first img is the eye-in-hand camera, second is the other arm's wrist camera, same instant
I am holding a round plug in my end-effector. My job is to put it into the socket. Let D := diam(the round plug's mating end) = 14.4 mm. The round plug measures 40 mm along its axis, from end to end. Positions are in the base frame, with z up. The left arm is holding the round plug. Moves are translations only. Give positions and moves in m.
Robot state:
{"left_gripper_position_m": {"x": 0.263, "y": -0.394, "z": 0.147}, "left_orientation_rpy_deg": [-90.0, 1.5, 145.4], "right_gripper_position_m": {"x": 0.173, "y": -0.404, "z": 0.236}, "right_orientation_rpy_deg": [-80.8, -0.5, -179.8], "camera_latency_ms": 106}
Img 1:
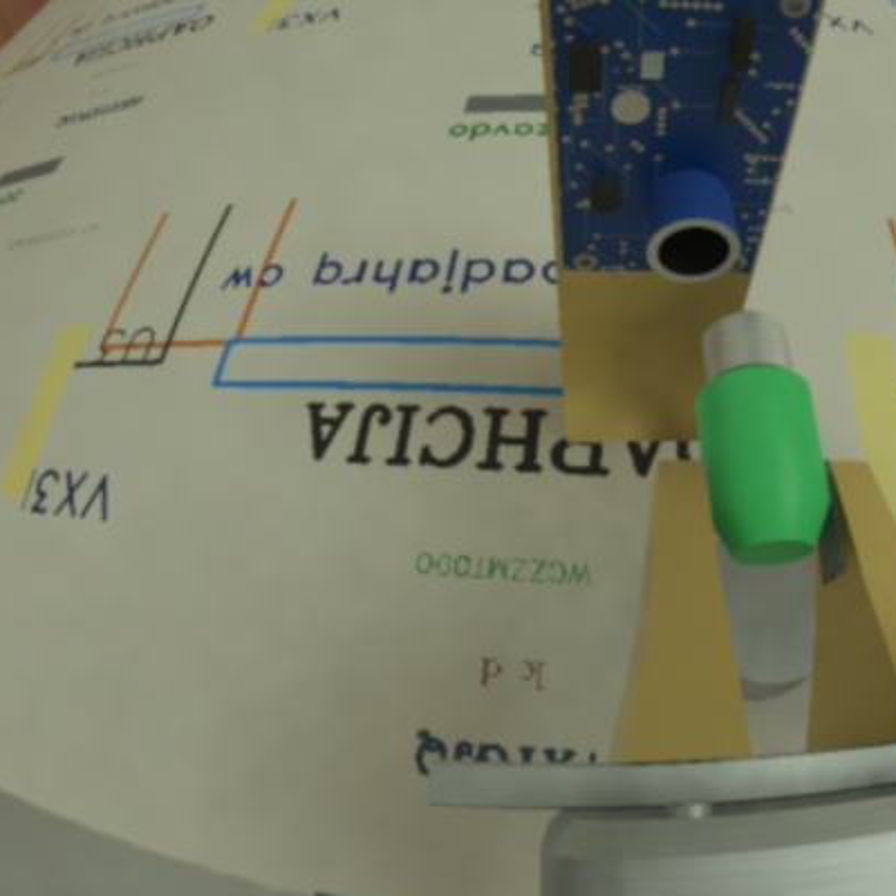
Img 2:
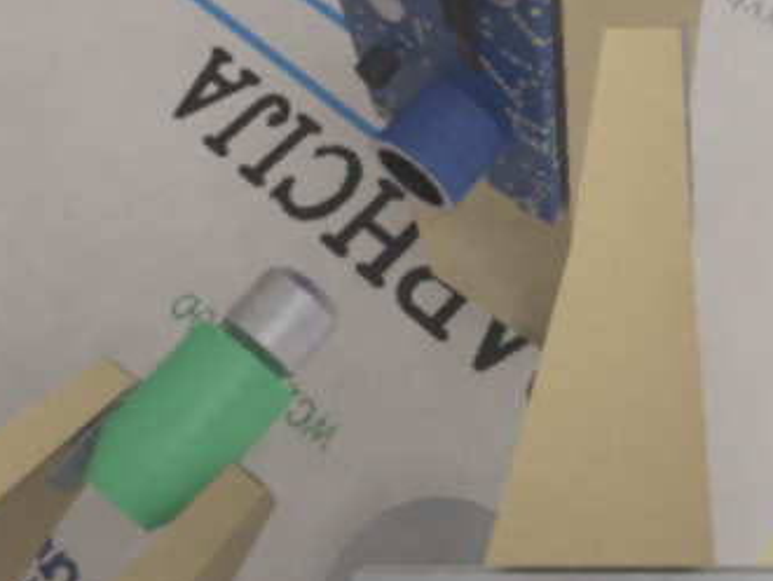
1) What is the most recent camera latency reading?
106 ms
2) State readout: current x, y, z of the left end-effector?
{"x": 0.263, "y": -0.394, "z": 0.147}
